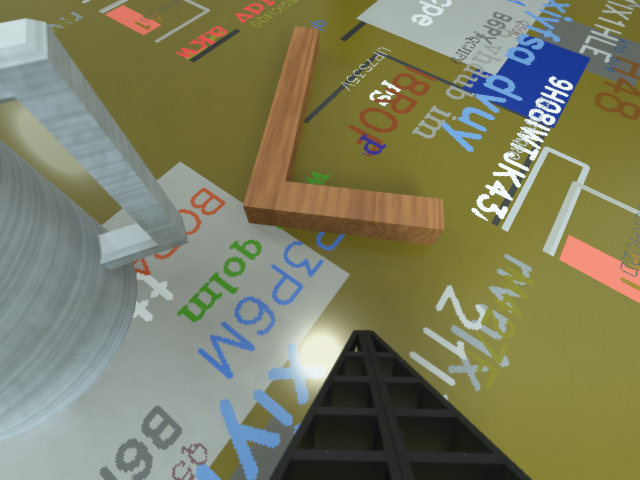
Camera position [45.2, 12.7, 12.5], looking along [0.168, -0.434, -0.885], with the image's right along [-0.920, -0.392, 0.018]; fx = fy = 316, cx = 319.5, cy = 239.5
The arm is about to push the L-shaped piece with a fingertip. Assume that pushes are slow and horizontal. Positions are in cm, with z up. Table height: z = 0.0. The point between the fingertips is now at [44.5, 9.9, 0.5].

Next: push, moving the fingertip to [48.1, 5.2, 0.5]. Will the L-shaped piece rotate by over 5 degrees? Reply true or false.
false
